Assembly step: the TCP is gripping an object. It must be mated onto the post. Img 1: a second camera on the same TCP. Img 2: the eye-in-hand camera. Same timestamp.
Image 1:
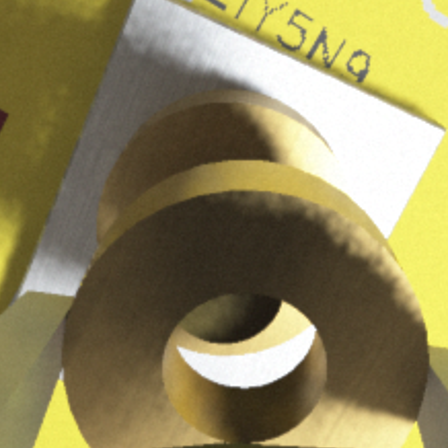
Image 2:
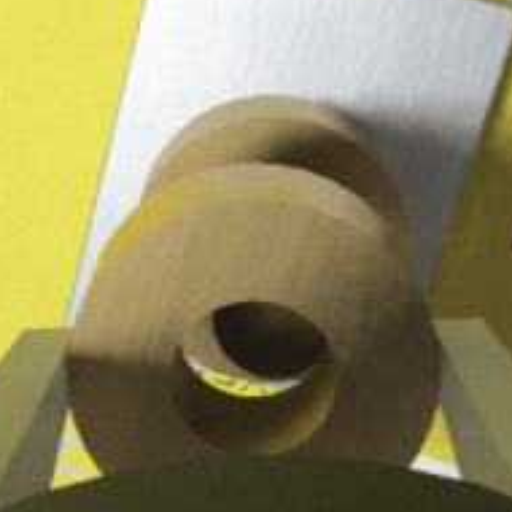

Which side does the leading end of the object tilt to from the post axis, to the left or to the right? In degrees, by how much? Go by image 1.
0°
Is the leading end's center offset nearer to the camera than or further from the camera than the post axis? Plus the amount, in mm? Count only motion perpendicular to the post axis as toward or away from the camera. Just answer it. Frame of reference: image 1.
Further, 2 mm
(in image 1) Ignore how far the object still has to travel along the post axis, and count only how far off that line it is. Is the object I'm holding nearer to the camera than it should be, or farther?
It's farther than it should be.
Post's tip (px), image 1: [223, 287]
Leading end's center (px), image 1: [243, 321]
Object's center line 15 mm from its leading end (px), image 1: [244, 363]
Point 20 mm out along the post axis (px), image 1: [221, 337]
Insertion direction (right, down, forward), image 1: [0.03, -0.38, 0.92]
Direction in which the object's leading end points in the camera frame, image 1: [0.02, -0.39, 0.92]
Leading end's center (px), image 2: [253, 326]
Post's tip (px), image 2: [276, 319]
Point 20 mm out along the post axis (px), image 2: [280, 378]
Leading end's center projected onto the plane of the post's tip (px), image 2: [253, 306]
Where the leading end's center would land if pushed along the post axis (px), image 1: [243, 303]
